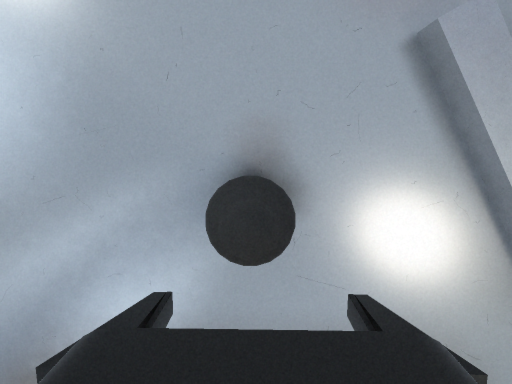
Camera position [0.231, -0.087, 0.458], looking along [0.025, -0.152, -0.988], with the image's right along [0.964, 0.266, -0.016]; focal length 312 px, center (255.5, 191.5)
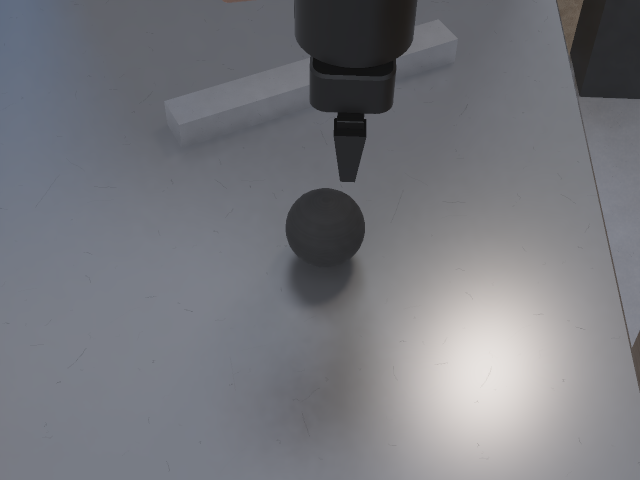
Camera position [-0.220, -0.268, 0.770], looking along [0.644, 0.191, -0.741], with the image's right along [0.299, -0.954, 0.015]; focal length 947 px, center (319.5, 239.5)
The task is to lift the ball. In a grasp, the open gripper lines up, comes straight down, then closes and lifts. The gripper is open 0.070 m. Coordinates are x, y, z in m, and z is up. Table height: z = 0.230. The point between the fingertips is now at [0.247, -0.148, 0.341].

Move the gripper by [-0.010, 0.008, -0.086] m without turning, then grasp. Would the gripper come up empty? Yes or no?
No
